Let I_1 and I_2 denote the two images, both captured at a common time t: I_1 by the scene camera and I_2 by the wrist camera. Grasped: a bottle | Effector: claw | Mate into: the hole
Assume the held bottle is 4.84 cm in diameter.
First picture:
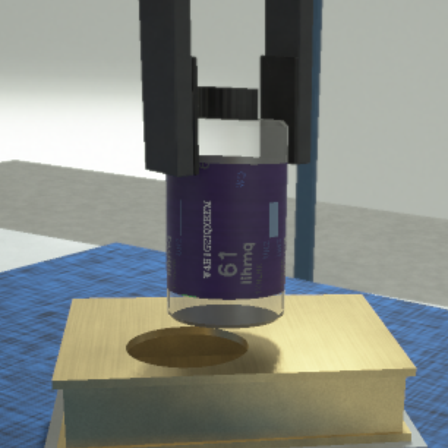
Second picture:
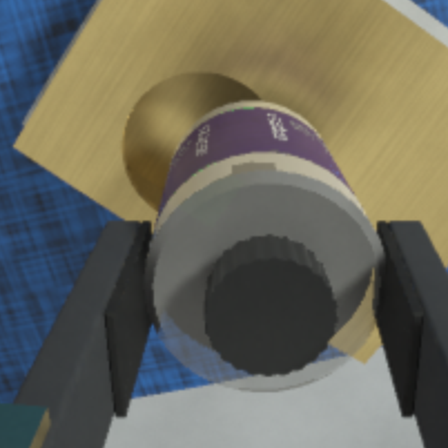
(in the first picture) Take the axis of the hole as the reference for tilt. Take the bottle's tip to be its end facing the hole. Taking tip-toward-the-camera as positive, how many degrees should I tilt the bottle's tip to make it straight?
-4.8 degrees

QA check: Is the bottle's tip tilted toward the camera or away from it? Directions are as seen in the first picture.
The tip is tilted 4.8° toward the camera.

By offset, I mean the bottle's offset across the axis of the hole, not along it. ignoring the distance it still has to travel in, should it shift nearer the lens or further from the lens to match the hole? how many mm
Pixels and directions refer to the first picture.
nearer the lens, 5.2 mm
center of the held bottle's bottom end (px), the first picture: [226, 315]
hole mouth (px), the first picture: [187, 345]
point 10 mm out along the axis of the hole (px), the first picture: [187, 323]
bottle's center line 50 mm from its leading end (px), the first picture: [227, 196]
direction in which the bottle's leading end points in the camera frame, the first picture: [-0.04, 0.97, 0.23]
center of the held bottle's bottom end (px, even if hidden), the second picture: [251, 180]
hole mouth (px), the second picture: [201, 151]
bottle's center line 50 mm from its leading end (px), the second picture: [259, 238]
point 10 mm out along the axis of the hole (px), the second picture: [198, 161]
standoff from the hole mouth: 11.4 mm
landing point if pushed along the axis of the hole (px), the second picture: [251, 168]
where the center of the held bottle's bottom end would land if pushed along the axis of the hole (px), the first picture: [226, 341]

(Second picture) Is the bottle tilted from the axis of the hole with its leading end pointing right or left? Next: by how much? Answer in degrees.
left, 2.6°
